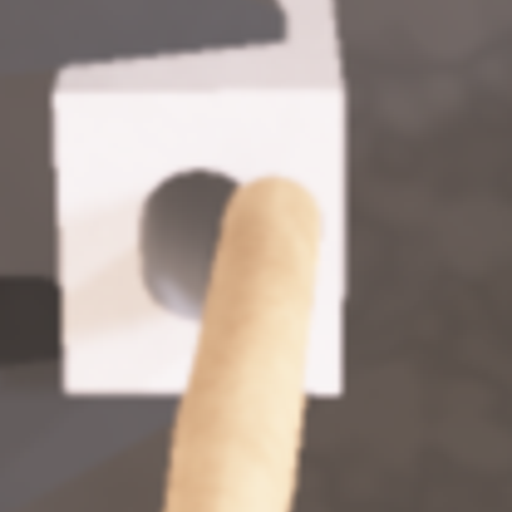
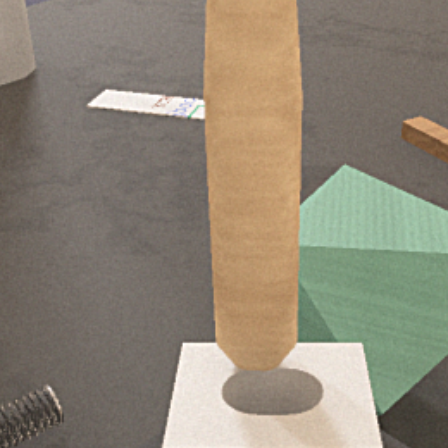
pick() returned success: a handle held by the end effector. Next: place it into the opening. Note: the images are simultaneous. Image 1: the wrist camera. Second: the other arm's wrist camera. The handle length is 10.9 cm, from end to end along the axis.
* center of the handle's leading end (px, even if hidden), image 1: (275, 223)
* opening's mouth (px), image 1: (200, 246)
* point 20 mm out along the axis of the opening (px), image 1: (193, 346)
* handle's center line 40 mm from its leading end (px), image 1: (236, 446)
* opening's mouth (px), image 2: (272, 390)
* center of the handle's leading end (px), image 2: (256, 359)
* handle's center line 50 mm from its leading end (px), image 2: (251, 25)
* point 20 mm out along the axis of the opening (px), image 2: (272, 267)
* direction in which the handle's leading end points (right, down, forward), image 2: [0.00, 0.86, 0.52]
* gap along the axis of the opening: 0.7 mm
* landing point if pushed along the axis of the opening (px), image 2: (256, 363)
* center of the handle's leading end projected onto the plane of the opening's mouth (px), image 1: (275, 220)

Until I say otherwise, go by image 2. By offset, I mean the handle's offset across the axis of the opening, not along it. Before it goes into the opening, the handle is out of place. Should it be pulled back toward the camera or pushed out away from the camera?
Pulled back

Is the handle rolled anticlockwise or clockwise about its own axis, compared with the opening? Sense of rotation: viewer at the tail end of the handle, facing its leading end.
clockwise

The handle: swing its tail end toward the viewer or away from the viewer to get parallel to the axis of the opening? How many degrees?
away, 4.4°

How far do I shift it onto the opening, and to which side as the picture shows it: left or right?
2.3 mm to the right

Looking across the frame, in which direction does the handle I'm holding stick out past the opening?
To the left.
